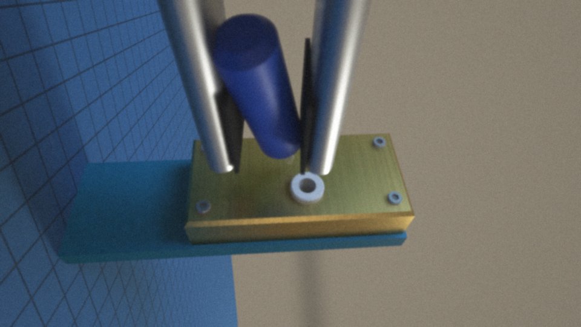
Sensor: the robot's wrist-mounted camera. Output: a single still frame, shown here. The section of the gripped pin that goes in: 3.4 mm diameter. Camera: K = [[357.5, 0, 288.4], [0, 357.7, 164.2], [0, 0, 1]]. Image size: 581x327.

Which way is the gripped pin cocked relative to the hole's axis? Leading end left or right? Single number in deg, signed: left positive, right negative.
-9
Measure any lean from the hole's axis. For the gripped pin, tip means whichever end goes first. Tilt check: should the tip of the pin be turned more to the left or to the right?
left
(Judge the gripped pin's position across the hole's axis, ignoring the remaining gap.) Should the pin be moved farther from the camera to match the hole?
No
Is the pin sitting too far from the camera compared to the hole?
Yes
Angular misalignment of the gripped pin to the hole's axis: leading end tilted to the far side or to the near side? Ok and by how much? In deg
Far side, 15 deg
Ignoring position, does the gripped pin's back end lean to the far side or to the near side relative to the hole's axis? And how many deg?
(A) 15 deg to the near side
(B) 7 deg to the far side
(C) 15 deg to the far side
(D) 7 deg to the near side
A
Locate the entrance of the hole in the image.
(307, 185)
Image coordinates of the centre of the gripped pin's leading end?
(291, 163)
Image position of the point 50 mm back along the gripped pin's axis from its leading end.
(253, 67)
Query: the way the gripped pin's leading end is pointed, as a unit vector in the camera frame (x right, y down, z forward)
[0.15, 0.36, 0.92]
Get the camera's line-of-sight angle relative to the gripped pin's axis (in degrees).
23 deg
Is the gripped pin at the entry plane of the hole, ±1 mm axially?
Yes
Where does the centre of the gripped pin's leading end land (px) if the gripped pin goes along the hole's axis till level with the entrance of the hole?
(290, 164)
